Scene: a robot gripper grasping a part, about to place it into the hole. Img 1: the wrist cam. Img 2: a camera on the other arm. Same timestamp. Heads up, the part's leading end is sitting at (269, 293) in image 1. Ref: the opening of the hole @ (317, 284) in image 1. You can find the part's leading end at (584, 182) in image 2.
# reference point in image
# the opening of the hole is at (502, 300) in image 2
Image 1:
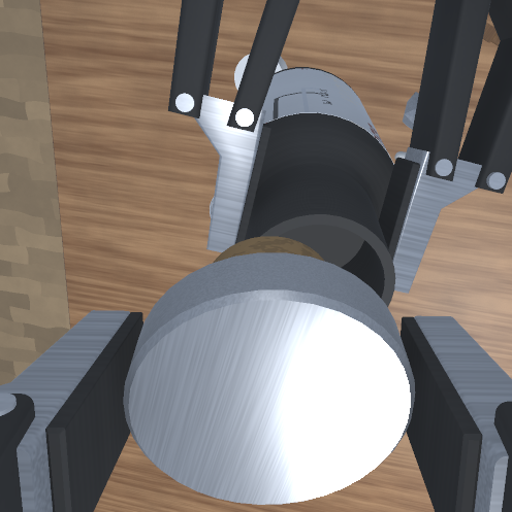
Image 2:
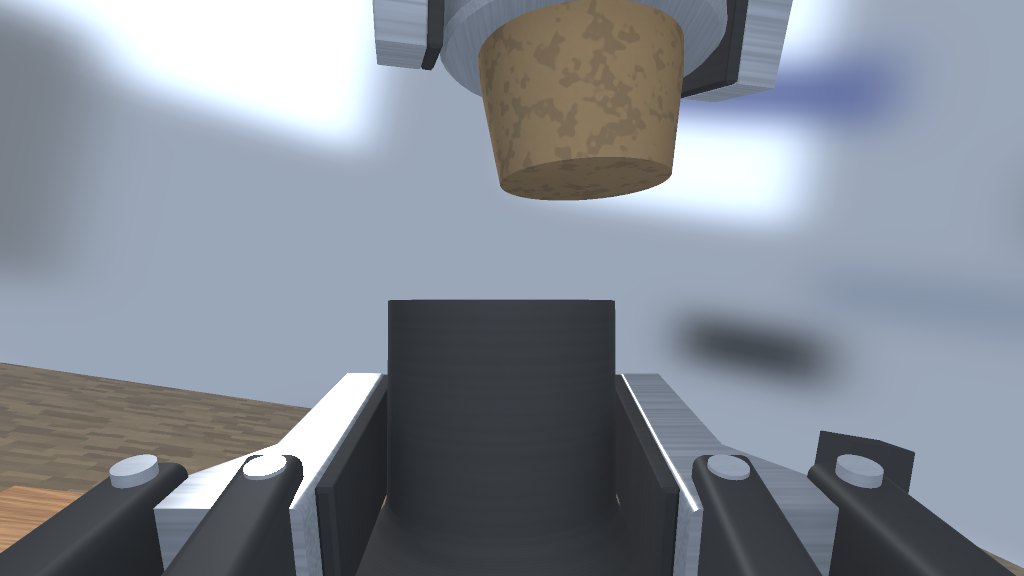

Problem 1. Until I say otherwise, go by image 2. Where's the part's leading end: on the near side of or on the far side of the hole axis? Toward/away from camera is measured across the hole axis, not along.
near side

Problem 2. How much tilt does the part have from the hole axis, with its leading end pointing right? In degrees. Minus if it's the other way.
2

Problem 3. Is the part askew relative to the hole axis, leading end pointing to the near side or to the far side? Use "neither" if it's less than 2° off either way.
neither

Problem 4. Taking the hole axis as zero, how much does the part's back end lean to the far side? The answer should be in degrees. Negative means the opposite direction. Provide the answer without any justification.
1

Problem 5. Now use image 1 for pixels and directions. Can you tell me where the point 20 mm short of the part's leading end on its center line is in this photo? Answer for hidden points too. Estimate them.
(270, 359)

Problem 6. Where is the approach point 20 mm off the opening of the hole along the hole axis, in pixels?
(322, 335)

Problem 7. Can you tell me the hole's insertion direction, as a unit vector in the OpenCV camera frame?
[-0.01, -0.44, 0.90]

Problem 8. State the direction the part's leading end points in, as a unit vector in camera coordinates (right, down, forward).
[-0.04, -0.47, 0.88]

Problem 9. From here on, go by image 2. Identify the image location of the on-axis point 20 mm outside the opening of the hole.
(502, 186)

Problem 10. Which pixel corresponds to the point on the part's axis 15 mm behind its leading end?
(580, 91)

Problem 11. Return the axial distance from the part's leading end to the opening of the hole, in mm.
19.2

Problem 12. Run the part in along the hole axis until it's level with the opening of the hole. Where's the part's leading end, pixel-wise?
(584, 300)

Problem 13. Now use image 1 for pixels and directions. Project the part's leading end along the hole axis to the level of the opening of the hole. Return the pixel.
(271, 249)
